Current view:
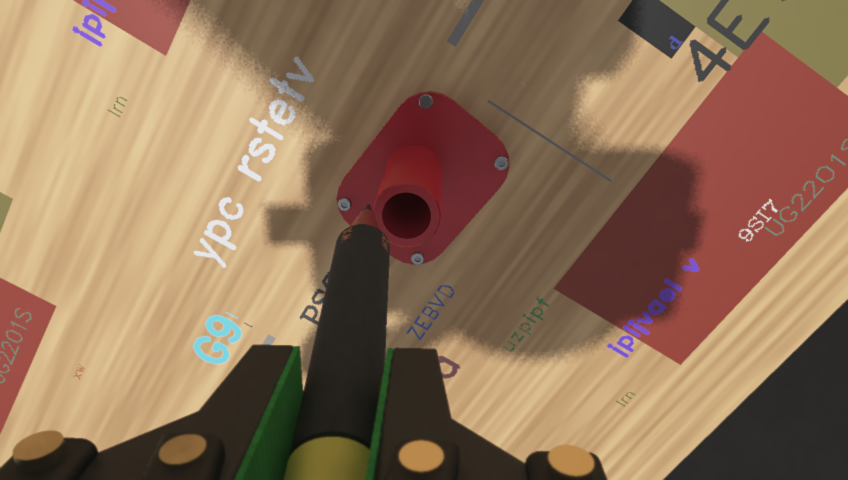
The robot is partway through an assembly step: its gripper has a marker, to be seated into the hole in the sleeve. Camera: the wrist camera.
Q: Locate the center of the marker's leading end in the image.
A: [368, 206]
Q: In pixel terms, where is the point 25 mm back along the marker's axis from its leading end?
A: [362, 251]
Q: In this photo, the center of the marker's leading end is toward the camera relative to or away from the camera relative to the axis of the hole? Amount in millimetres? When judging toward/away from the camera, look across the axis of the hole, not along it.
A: 0.5 mm toward
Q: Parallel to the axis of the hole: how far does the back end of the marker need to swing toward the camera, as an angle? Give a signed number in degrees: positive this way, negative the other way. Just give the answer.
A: 4
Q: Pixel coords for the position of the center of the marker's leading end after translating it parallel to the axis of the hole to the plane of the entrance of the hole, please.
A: [368, 204]
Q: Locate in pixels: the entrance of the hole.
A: [406, 216]
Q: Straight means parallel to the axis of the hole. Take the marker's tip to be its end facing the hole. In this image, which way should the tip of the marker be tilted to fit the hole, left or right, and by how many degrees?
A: Right, 5 degrees
